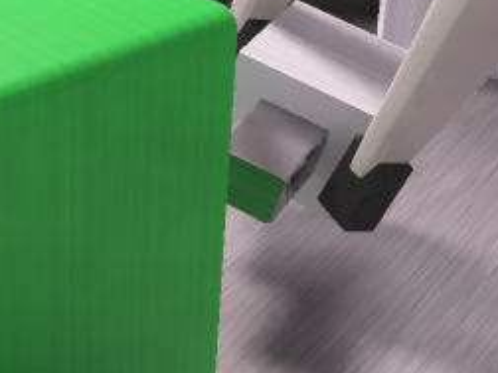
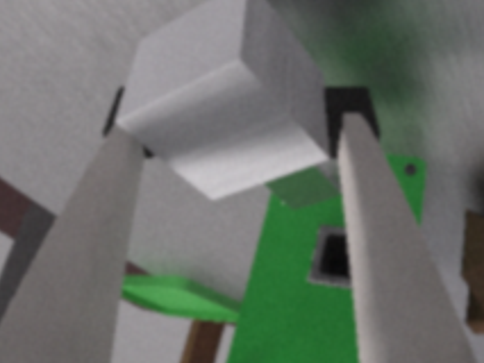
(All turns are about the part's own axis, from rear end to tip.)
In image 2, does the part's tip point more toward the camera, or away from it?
Away
